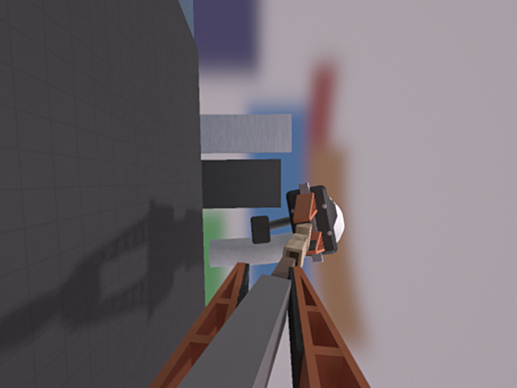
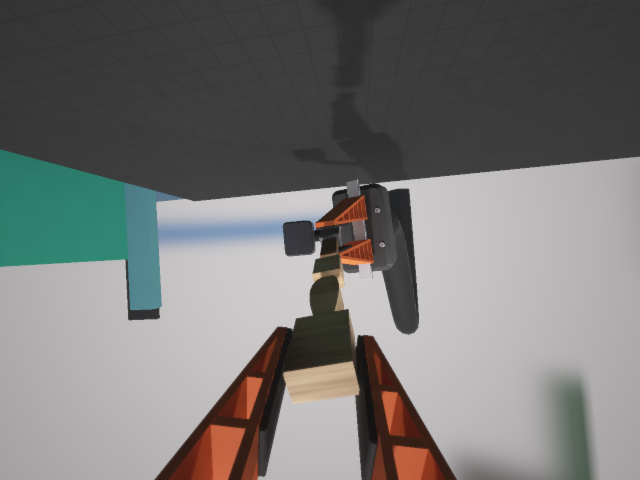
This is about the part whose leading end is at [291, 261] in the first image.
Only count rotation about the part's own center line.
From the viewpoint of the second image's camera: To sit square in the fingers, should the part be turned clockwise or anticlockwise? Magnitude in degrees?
clockwise, 18°
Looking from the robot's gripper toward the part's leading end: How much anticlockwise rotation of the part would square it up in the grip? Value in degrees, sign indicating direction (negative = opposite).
-18
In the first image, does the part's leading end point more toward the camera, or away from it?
toward
